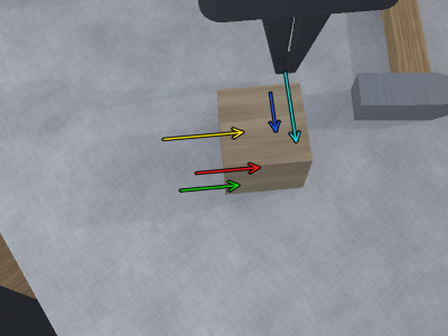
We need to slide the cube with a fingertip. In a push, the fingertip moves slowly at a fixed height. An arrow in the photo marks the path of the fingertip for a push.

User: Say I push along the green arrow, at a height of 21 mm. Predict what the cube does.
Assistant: It slides, and turns counterclockwise by about 25° (seen from above).
